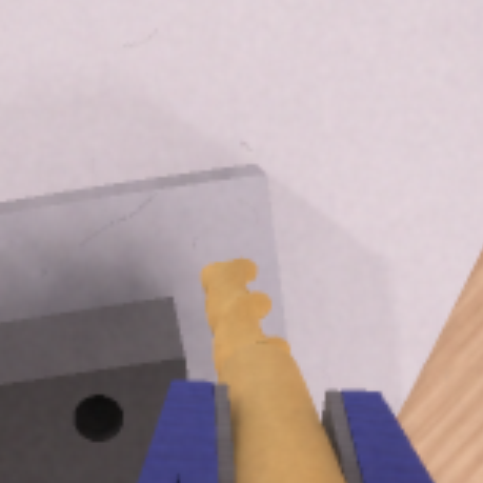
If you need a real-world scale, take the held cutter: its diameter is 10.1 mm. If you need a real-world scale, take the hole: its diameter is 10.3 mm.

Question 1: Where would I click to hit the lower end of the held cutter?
(228, 273)
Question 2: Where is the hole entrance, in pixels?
(98, 418)
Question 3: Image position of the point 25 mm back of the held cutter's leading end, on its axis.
(238, 306)
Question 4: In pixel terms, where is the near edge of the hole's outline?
(95, 395)
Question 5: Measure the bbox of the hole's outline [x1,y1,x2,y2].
[73, 394, 123, 442]
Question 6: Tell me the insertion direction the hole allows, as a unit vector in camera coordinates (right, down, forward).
[0.00, -0.35, 0.94]
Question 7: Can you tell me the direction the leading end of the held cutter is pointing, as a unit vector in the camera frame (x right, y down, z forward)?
[0.04, -0.35, 0.94]
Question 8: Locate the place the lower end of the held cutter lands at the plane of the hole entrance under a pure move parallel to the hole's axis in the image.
(217, 249)
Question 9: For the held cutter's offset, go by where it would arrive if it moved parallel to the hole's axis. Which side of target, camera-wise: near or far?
Near.
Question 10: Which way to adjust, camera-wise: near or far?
Far.
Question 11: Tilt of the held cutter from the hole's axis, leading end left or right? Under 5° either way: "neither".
neither
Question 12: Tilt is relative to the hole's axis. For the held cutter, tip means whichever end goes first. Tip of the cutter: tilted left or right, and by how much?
Right by 2°
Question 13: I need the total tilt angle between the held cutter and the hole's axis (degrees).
2°
